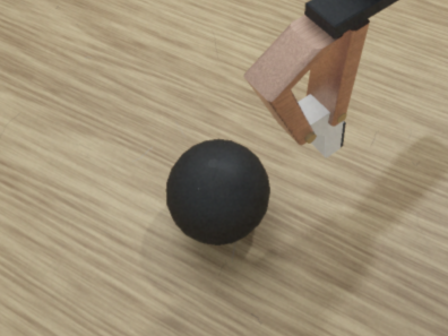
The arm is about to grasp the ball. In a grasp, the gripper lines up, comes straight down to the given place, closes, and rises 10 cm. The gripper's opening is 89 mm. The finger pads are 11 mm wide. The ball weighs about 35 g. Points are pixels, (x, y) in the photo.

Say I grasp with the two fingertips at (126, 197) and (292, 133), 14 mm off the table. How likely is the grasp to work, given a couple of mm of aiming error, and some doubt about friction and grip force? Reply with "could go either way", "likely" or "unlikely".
unlikely
